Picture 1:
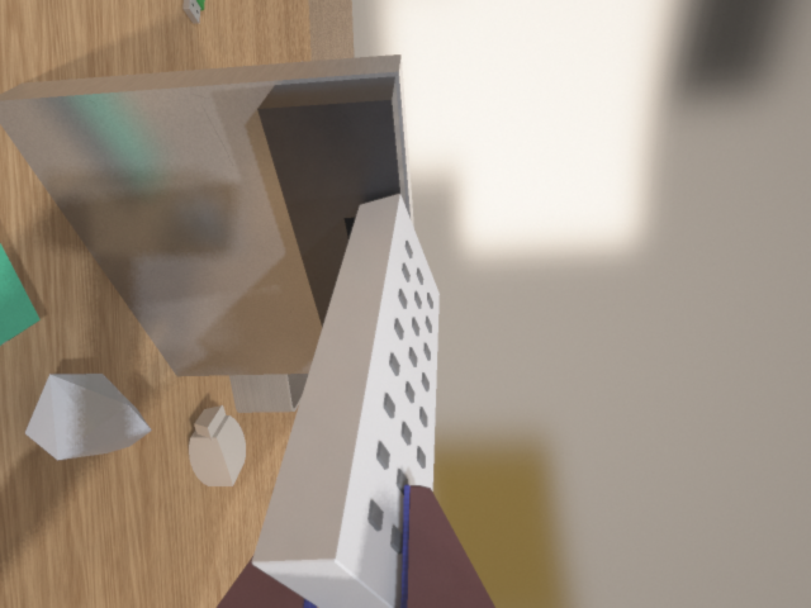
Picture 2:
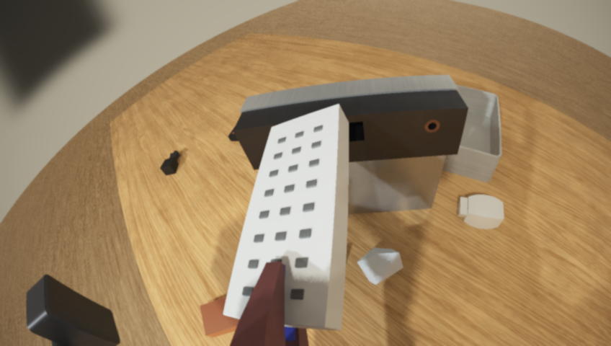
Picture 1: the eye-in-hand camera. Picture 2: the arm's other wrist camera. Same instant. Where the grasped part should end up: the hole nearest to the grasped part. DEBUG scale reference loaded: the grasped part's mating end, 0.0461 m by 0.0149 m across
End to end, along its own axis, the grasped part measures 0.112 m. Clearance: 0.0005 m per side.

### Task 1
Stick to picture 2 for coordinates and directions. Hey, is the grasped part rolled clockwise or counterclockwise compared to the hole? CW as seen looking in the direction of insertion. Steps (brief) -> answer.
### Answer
Across its tip, its midline runs from (278, 134) to (343, 113)
Matched to the hole, that would run from (274, 128) to (346, 120)
So it's rolled about 15° counterclockwise
So: counterclockwise

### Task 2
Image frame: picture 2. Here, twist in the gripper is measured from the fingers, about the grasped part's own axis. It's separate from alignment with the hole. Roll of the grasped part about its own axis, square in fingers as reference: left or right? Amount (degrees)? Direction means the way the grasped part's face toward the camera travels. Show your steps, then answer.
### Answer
Across its tip, its midline runs from (278, 134) to (343, 113)
Square in the fingers, that would run from (274, 128) to (346, 120)
So it's rolled about 15° left
So: left, 15°

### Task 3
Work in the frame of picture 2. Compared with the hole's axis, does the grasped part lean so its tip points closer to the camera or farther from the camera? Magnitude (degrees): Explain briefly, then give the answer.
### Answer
If it were straight, the grasped part would be seen about 38° from end-on
It's seen about 41° from end-on
Its back end leans 41 - 38 = 3° farther from the camera, so its tip points closer to the camera
So: closer, 3°

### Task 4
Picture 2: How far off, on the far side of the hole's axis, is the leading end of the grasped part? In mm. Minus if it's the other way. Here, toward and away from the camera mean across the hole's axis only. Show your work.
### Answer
Picture 2: tip at (309, 124), hole at (327, 134)
Picture 1: tip at (402, 252), hole at (374, 268)
Let g be the gap along the axis, d the offset away from picture 2's camera, and s the offset to the right in picture 2
s ≈ -12.3 mm
In picture 2 it looks -5.6 mm out along the axis: 0.65 g + 0.76 d + 0.04 s = -5.6
In picture 1 it looks 9.7 mm across the axis (right is positive): -1.0 d - 0.04 s = 9.7
Solving: g = 2.9 mm, d = -9.2 mm
So: -9.2
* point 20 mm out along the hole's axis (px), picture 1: (369, 303)
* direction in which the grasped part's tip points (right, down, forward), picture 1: [0.08, -0.67, 0.74]
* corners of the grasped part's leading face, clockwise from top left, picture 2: (271, 126), (338, 103), (348, 122), (283, 142)
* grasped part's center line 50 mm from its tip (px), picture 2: (298, 192)
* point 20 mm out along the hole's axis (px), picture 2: (326, 156)
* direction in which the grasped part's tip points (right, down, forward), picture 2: [0.11, -0.78, 0.61]
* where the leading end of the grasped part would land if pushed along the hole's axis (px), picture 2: (309, 121)
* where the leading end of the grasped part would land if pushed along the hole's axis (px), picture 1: (402, 247)
